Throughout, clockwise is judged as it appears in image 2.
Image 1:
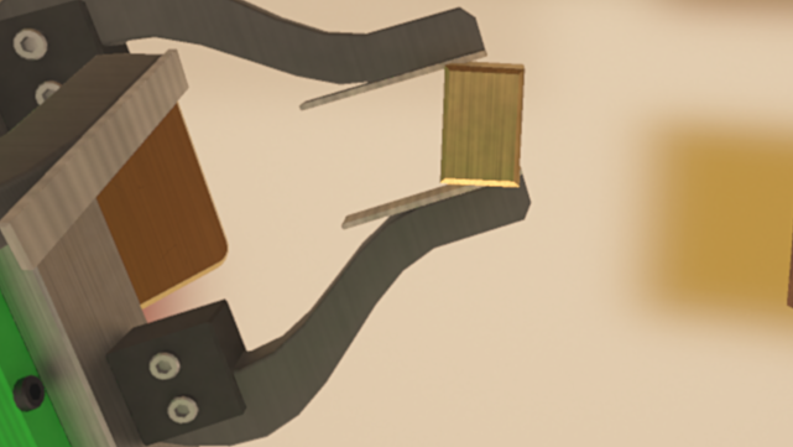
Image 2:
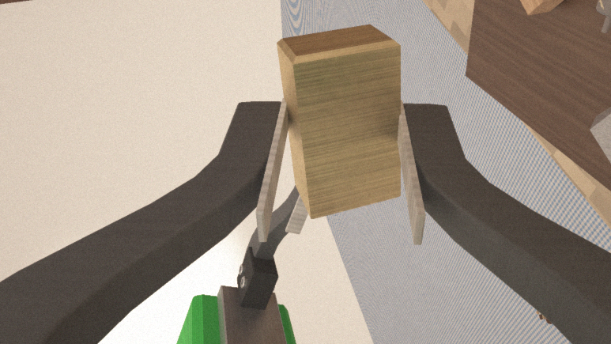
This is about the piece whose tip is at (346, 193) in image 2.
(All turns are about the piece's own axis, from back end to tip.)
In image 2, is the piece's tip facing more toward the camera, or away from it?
Away
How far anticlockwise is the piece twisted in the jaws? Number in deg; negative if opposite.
+19
